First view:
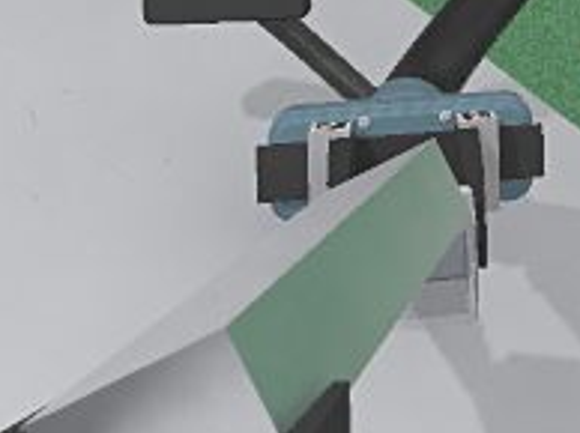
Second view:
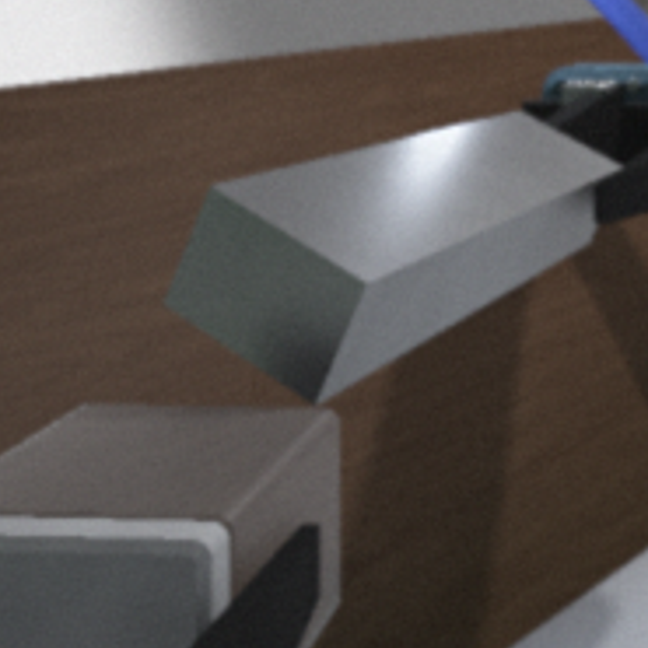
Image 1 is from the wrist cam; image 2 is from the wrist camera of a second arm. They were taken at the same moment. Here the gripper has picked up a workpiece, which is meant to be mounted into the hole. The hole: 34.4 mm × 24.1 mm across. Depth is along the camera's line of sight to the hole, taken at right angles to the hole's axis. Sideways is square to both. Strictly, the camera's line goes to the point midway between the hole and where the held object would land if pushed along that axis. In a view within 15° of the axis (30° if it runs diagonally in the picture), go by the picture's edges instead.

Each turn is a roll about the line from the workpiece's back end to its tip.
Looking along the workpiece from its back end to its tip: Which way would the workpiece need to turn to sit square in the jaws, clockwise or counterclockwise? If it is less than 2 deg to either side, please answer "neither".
Clockwise
